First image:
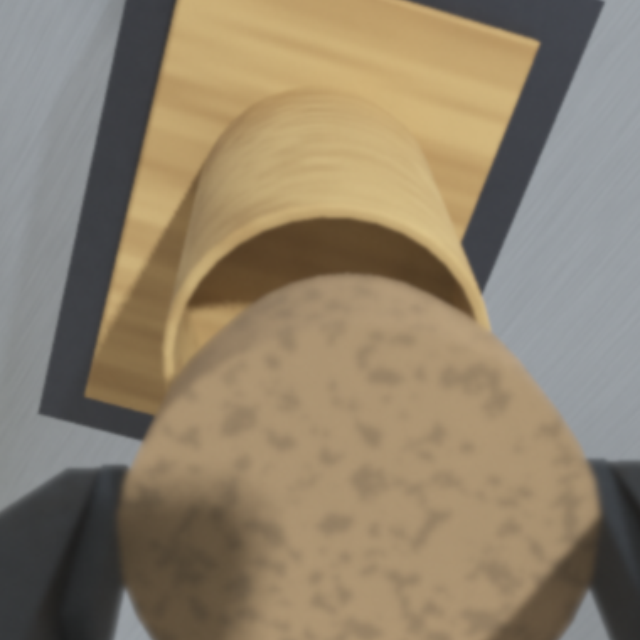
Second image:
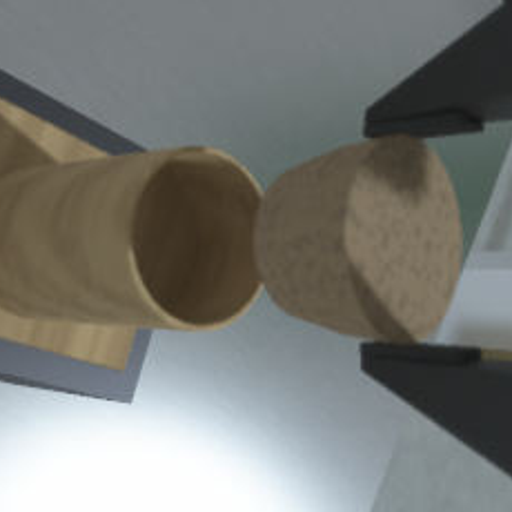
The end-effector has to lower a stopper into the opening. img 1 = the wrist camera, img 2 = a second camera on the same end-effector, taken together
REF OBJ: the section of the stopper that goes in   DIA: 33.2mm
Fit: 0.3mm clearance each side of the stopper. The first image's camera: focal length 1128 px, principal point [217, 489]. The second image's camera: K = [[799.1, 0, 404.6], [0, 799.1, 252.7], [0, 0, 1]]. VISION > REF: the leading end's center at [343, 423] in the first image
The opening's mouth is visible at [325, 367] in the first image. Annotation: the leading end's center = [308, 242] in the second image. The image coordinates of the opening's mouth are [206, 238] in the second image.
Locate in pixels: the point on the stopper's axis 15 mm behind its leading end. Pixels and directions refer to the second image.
[375, 240]

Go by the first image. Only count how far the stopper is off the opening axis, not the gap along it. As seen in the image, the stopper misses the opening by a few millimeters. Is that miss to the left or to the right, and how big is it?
To the right, 1.3 mm

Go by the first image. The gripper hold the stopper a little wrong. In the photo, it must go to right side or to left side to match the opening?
Left side

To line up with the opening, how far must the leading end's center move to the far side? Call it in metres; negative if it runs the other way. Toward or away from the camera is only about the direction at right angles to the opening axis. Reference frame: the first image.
+0.0047

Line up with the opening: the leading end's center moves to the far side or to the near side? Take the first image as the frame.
far side

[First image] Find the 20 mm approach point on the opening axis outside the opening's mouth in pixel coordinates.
[332, 456]

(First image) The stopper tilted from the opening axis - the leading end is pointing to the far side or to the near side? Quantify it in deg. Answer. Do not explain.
far side, 3 deg

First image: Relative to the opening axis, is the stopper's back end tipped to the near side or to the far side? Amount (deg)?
near side, 3 deg

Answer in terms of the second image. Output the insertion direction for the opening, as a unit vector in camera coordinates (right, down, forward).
[-0.81, 0.01, 0.59]

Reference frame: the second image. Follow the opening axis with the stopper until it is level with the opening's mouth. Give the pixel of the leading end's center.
[225, 244]

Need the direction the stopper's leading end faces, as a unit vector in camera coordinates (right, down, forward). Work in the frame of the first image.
[0.06, -0.48, 0.88]

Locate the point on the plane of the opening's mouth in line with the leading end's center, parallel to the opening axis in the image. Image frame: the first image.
[334, 326]

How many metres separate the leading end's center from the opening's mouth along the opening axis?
0.0223 m

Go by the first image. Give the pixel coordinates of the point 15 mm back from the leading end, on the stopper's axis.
[350, 503]

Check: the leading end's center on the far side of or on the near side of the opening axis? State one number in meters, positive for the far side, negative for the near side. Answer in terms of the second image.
+0.0047

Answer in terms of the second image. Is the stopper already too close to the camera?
No
